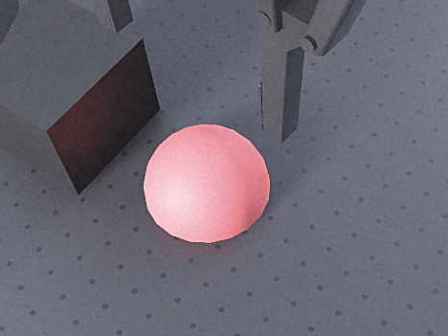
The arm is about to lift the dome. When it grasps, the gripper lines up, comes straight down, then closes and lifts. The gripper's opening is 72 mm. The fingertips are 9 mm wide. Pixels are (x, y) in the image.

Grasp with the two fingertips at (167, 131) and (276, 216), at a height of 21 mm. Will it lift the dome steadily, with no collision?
No
